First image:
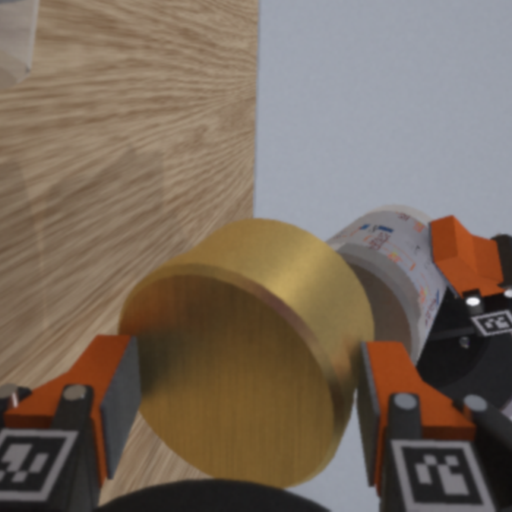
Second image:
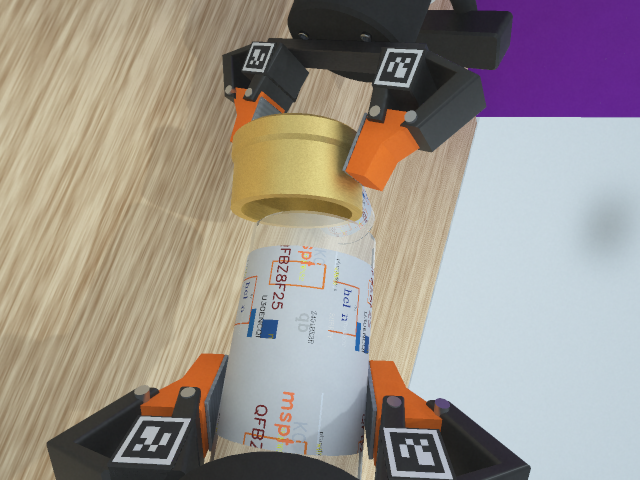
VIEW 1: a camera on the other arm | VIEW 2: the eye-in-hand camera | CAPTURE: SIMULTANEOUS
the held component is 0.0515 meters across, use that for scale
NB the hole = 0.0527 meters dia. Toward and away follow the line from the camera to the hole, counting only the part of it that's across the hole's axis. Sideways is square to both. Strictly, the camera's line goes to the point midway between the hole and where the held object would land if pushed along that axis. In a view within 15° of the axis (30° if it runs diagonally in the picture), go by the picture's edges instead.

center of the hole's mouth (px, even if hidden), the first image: (274, 312)
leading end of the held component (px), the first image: (337, 332)
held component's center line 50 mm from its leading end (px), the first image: (374, 285)
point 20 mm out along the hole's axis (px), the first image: (298, 281)
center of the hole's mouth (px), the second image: (296, 213)
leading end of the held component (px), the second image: (314, 234)
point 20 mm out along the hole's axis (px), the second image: (295, 255)
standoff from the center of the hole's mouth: 13.5 mm
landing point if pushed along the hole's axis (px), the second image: (315, 204)
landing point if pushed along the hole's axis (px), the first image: (323, 356)
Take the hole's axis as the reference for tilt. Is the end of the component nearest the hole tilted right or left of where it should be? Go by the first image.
left
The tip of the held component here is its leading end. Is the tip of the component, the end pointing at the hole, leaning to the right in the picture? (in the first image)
No
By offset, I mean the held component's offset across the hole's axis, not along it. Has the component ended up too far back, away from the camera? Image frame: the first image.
Yes
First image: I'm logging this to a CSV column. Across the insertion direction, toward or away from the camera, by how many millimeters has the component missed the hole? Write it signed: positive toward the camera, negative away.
-2.5
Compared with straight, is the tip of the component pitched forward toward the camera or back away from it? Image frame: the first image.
The tip is pitched forward toward the camera.
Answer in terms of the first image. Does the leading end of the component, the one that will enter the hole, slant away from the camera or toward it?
toward
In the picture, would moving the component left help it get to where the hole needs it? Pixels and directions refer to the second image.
Yes
